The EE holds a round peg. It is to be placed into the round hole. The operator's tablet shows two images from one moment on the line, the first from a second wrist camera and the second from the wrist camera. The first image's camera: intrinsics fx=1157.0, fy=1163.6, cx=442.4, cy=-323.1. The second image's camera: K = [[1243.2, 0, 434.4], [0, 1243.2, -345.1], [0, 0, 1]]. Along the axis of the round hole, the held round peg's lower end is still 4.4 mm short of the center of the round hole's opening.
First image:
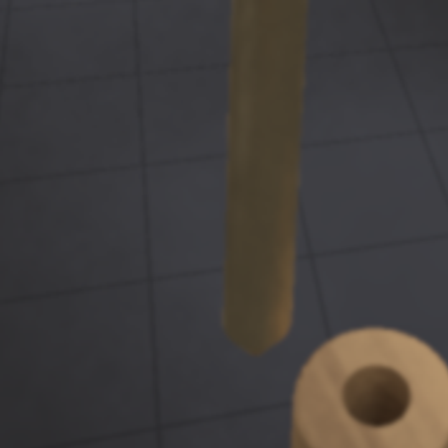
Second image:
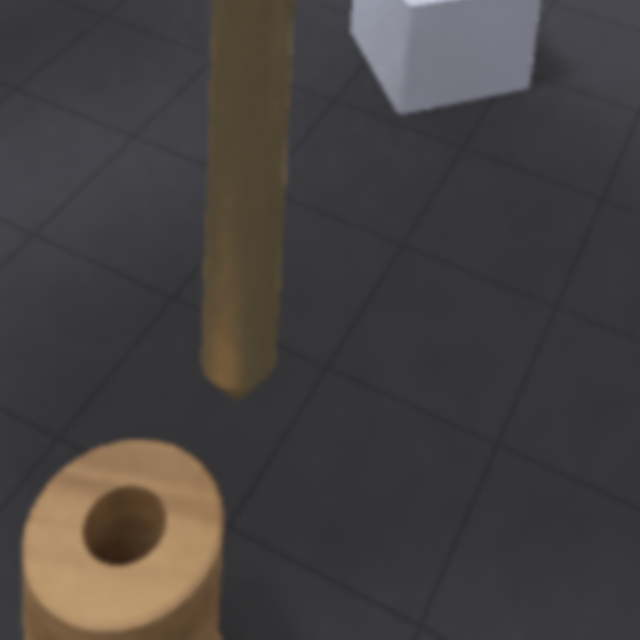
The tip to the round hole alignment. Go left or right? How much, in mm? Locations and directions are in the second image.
left, 9.0 mm
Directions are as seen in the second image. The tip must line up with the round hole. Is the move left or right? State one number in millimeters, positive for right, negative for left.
-9.0
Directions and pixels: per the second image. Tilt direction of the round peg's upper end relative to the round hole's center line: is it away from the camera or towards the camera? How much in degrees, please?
away, 1°
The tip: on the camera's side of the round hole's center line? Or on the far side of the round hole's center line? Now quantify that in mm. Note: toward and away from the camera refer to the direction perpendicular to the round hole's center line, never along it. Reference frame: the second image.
far side, 7.9 mm
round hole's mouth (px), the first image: x=376, y=395
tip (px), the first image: x=256, y=350
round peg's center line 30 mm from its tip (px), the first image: x=266, y=91
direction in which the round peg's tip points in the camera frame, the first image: [-0.08, 0.94, 0.33]
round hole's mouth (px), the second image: x=124, y=524
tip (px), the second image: x=237, y=392
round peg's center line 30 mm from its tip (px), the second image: x=249, y=102
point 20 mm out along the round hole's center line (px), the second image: x=128, y=334
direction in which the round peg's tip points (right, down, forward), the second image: [-0.08, 0.95, 0.29]
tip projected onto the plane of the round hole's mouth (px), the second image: x=235, y=430
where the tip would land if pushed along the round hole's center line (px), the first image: x=254, y=385
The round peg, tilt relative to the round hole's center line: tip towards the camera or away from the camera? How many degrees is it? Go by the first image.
away, 1°
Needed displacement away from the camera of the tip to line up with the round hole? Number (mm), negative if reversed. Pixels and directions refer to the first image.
-0.6
